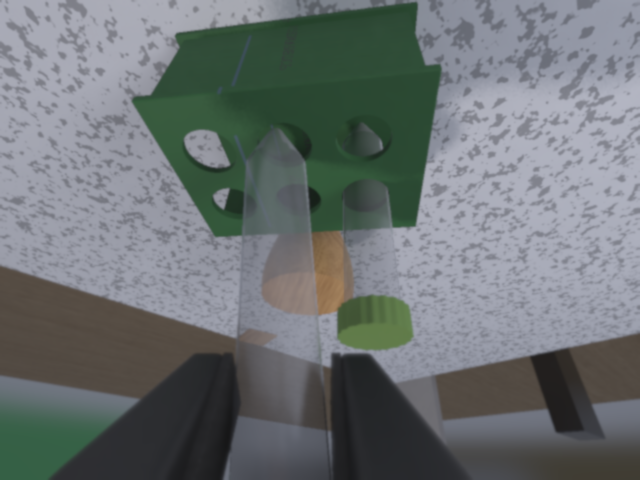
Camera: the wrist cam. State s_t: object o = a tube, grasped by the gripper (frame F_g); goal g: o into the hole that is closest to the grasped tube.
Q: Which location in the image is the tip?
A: [275, 133]

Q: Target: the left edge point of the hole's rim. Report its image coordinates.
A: [257, 140]

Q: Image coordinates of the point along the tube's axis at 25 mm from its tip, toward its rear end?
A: [276, 184]

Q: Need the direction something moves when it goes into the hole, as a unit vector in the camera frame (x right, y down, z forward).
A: [0.03, -0.80, 0.60]

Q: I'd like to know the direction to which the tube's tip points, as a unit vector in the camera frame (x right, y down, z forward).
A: [-0.08, -0.83, 0.55]

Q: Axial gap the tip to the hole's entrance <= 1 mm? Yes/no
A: yes

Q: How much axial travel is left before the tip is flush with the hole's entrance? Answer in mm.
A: 0.5 mm

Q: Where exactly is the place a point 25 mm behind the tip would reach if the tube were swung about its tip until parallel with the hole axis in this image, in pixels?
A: [266, 181]

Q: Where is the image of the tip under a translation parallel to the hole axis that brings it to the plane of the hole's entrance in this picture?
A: [275, 132]

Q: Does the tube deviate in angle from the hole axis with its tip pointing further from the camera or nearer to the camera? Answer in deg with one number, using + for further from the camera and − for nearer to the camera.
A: -2

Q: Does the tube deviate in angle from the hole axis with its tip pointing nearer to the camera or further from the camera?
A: nearer

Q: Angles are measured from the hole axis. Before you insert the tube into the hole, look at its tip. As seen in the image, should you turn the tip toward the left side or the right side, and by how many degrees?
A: The right side, 7 degrees

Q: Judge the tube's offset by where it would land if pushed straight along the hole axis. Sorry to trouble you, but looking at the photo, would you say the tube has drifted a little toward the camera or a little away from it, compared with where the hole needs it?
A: toward

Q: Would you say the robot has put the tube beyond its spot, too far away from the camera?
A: No

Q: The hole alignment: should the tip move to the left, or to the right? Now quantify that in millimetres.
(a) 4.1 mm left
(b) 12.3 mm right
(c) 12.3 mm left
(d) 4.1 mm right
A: d

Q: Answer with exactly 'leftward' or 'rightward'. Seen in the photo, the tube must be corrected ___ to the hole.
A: rightward
